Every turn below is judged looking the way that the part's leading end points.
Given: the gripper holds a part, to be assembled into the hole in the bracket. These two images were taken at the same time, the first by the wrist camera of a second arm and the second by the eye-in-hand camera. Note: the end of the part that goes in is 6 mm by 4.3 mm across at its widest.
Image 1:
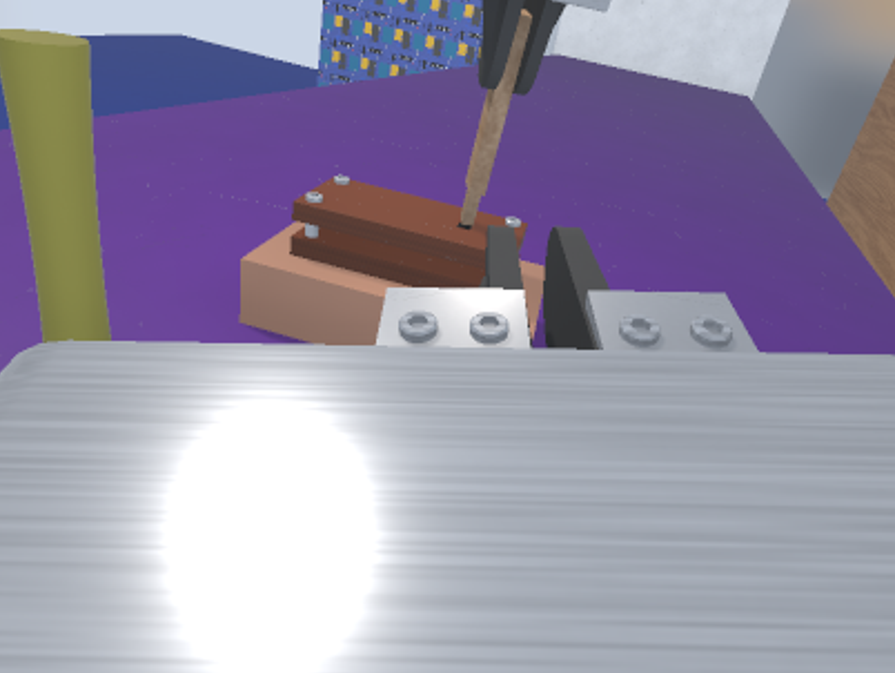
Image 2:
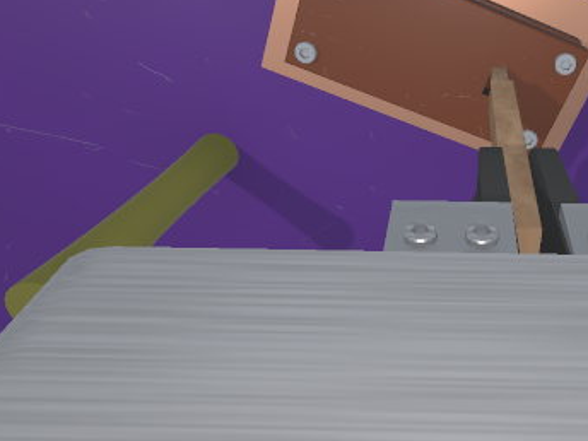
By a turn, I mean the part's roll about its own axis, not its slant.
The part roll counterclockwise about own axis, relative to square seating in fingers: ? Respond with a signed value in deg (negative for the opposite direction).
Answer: 0
